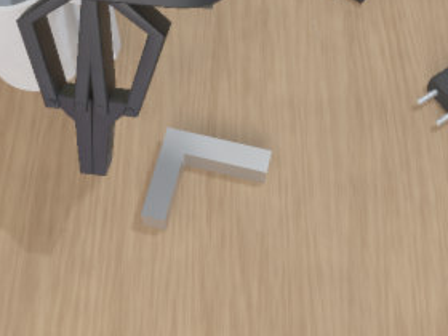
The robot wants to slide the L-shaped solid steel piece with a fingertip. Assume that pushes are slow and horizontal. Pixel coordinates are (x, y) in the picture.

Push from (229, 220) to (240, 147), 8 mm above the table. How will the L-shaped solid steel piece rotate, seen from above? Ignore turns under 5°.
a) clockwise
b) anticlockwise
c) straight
b

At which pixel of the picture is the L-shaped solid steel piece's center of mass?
(195, 168)

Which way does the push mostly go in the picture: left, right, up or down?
up
